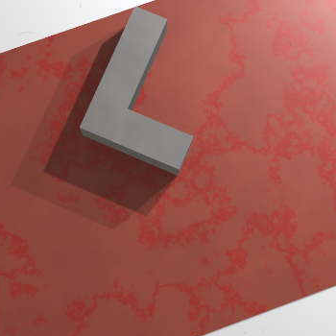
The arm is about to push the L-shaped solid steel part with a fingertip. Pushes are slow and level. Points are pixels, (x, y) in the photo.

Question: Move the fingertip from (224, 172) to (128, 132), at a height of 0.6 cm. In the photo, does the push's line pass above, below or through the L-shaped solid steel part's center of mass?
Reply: Below it

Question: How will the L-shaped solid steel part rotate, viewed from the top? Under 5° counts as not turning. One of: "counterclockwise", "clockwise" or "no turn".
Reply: clockwise
